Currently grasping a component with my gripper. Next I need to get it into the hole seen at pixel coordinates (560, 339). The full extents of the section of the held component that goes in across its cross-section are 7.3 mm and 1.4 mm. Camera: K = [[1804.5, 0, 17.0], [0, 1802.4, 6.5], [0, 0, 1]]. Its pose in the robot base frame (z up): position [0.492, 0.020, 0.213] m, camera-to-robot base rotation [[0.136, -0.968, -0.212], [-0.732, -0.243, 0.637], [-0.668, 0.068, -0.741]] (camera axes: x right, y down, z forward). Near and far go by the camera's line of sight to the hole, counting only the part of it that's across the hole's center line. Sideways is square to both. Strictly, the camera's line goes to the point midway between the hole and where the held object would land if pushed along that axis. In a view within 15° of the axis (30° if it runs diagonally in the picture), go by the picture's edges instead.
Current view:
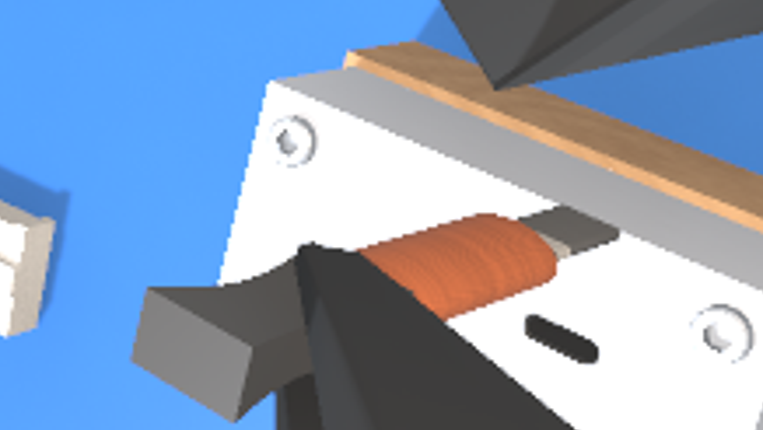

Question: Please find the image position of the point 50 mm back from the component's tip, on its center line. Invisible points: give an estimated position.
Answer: [300, 317]

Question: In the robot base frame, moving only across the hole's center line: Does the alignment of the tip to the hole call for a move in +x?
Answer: no

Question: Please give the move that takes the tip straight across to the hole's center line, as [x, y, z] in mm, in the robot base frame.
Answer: [-14.4, 1.8, 0.0]

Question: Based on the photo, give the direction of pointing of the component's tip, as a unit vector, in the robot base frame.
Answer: [0.01, -0.04, -1.00]

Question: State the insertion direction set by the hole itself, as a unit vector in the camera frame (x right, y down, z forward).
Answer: [0.67, -0.07, 0.74]

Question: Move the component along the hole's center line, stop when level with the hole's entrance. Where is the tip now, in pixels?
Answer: [604, 216]

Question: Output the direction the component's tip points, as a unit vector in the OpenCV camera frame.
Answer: [0.70, -0.07, 0.71]

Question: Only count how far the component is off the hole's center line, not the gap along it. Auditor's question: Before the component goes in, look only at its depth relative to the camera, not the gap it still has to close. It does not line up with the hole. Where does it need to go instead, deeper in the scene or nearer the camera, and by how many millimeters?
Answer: Deeper in the scene, 11 mm

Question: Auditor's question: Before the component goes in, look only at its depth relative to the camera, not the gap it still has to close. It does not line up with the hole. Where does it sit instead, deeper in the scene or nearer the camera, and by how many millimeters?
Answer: Nearer the camera, 11 mm

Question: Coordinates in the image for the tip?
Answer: [589, 222]

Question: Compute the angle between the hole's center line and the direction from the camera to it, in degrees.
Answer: 29°

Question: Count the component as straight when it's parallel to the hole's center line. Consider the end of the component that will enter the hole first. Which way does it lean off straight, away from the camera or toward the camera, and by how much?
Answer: Toward the camera, 2°
